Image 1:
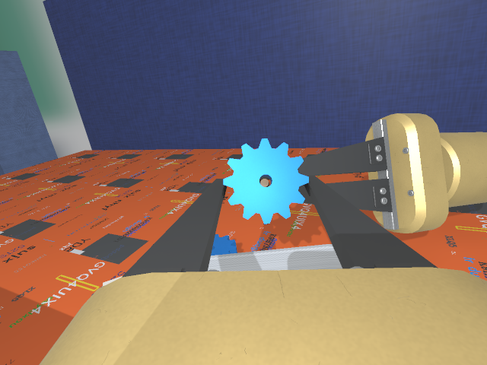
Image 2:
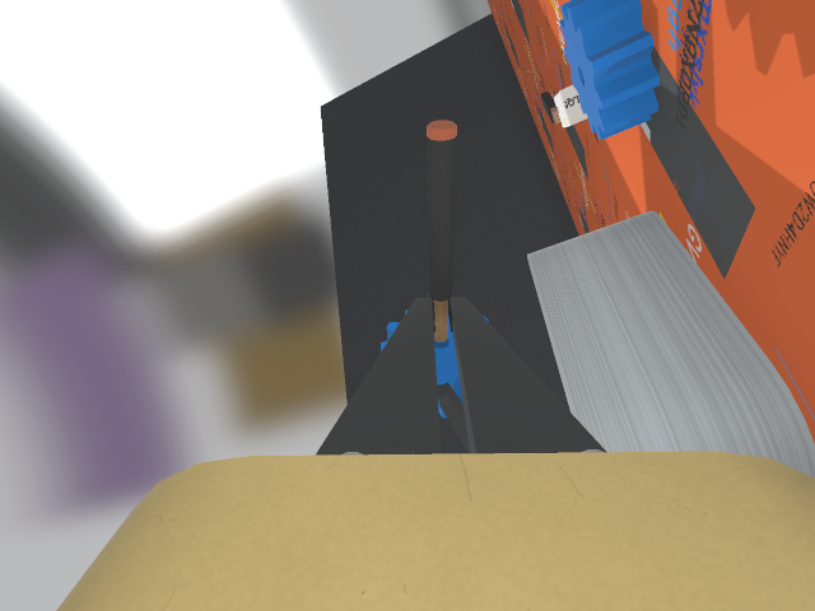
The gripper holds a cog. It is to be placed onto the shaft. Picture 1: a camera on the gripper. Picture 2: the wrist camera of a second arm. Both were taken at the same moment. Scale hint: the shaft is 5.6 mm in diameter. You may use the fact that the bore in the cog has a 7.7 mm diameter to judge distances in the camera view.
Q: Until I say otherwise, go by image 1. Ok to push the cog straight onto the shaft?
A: Yes. It's lined up and straight, so guide it straight on.

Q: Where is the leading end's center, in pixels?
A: (264, 182)

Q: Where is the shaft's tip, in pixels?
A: (264, 182)

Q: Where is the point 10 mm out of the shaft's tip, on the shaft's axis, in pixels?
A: (265, 182)

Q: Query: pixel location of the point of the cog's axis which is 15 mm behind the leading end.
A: (265, 181)

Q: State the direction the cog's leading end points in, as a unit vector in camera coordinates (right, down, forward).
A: [0.05, 0.05, 1.00]

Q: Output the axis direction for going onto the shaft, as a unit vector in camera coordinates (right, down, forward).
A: [0.05, 0.05, 1.00]

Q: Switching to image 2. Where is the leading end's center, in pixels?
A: (440, 341)

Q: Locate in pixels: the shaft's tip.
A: (440, 337)

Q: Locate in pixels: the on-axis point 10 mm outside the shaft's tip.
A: (440, 353)

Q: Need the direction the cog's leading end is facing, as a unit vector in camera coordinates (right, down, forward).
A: [-0.04, -0.75, -0.66]

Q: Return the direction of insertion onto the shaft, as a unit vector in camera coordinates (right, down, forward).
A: [-0.05, -0.75, -0.66]

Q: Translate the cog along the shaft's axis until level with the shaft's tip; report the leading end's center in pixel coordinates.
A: (440, 337)

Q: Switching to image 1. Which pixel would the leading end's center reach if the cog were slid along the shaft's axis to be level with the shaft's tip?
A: (264, 182)
